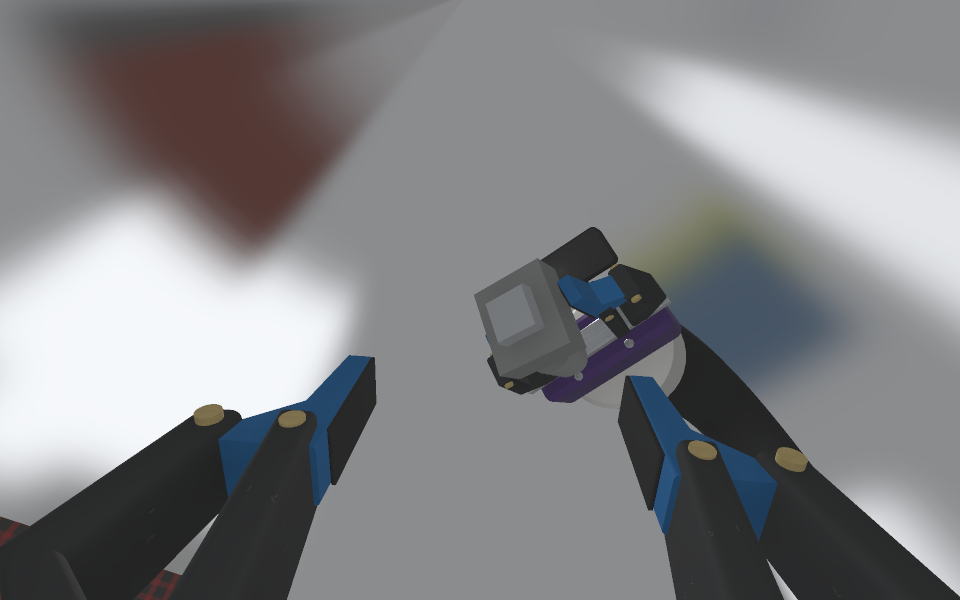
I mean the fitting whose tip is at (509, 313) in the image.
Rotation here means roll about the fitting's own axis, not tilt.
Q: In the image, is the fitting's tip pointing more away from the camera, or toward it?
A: Toward
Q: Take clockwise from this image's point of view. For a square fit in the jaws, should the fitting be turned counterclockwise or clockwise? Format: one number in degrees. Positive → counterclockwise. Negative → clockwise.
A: 9
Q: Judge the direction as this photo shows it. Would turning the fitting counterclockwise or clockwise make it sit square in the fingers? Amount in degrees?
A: 9 deg counterclockwise
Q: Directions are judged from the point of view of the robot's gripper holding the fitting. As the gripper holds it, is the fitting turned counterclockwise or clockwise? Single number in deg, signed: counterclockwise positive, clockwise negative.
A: 9
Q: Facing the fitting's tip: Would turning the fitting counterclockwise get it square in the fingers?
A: Yes
